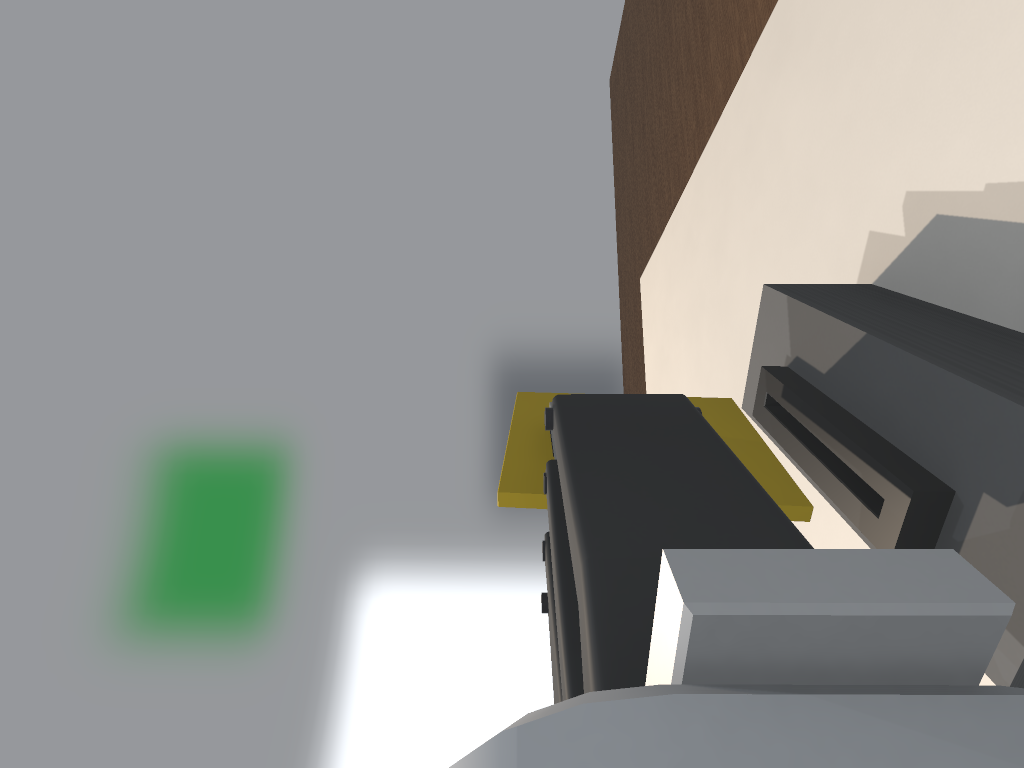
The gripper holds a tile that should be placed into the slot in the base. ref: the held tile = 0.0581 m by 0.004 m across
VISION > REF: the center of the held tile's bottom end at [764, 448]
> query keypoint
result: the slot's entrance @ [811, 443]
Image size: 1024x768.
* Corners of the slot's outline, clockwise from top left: [766, 392], [883, 499], [878, 517], [764, 405]
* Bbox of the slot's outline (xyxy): [764, 392, 883, 517]
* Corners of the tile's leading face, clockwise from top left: [732, 398], [814, 506], [810, 522], [730, 409]
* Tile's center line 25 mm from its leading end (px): [668, 444]
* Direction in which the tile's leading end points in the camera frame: [1.00, 0.03, -0.08]
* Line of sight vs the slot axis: 61 deg
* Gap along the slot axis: 13.4 mm
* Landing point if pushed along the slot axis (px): [814, 448]
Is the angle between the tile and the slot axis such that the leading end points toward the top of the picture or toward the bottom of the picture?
Down
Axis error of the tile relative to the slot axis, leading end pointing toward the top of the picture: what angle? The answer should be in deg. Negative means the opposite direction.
-2
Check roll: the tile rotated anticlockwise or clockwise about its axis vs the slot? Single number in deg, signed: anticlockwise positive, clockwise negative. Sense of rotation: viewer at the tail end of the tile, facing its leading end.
0
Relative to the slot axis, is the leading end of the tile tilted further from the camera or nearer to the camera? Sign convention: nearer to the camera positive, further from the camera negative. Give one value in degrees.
3
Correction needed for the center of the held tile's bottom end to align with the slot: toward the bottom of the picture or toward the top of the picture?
Up
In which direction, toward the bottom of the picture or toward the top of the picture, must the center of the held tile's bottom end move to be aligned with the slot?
Up
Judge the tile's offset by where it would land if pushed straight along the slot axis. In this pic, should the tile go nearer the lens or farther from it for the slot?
Farther
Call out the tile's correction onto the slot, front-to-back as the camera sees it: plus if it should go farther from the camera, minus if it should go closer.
+1.2 mm
